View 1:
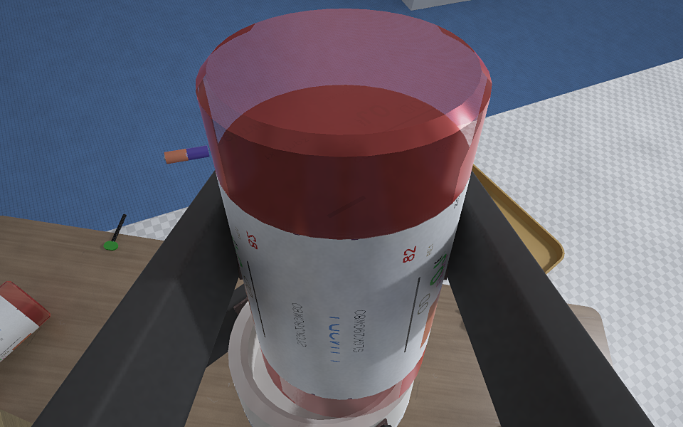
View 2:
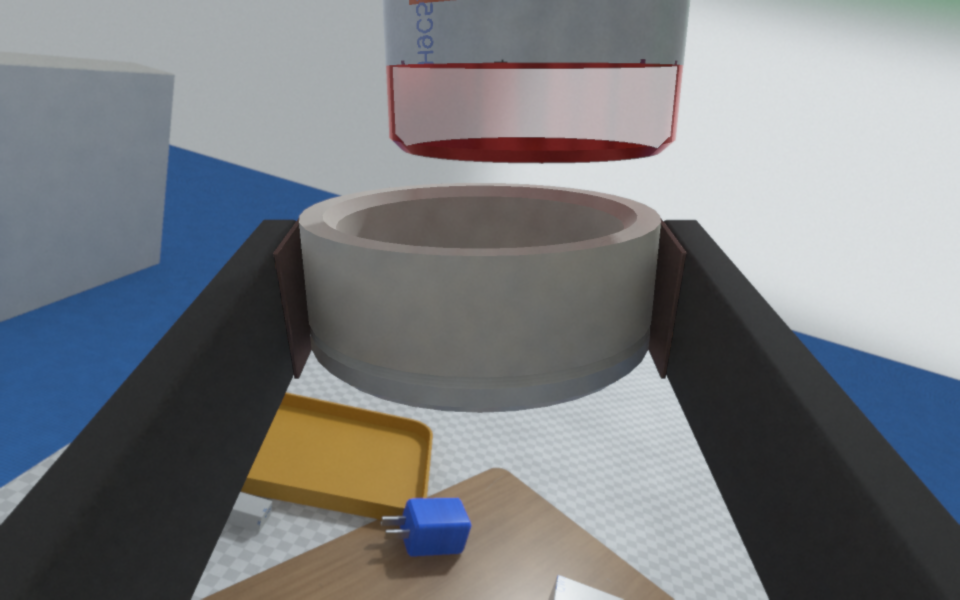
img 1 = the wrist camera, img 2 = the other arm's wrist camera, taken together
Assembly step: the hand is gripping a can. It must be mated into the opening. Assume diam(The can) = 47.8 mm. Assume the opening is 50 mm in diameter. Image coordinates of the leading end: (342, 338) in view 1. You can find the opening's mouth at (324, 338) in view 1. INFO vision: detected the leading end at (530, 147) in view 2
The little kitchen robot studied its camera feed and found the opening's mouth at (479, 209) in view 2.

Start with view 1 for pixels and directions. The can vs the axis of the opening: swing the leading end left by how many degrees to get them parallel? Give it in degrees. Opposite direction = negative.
0
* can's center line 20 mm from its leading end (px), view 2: (533, 20)
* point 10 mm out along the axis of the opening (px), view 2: (479, 151)
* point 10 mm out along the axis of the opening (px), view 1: (323, 321)
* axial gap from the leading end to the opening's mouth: 10.6 mm
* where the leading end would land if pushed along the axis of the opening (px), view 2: (528, 208)
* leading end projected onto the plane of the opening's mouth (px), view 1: (342, 356)
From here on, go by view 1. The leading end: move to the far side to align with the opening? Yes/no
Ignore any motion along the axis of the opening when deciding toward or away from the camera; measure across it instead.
yes
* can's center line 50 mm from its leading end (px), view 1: (343, 220)
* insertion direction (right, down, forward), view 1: [0.00, 0.72, 0.70]
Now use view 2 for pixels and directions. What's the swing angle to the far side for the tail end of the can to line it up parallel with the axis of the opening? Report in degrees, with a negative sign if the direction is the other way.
0
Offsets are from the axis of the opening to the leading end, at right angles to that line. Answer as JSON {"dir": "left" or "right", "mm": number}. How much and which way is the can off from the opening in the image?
{"dir": "right", "mm": 8.6}
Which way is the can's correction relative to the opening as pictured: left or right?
Left
